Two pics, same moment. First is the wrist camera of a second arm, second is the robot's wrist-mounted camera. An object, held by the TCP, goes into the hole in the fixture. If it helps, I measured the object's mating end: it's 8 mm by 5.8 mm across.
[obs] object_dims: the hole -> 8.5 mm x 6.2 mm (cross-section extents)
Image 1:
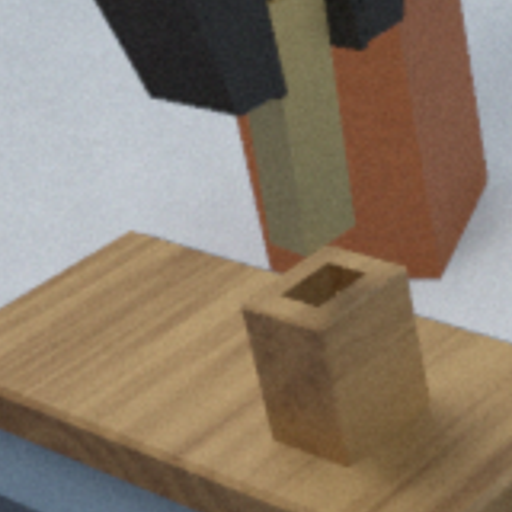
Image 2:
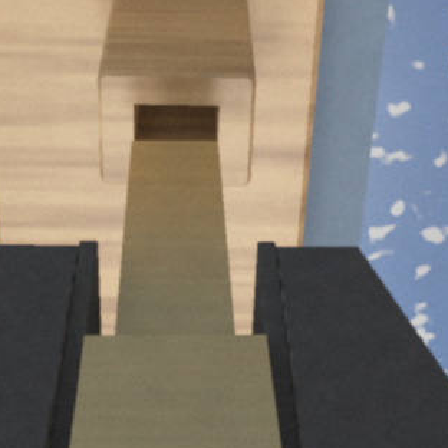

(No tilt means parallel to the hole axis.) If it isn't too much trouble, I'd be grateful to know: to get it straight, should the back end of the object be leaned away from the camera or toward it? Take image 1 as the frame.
Away
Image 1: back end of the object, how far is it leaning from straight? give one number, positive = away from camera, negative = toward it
-4.7°
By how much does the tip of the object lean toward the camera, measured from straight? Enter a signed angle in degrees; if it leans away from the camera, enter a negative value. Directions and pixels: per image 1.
-4.7°
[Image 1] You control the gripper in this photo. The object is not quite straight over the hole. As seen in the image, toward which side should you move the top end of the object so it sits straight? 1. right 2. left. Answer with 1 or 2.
2
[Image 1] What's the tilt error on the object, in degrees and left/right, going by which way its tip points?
2.6° left
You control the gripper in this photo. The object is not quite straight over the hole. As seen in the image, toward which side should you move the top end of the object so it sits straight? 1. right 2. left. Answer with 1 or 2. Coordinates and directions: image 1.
2
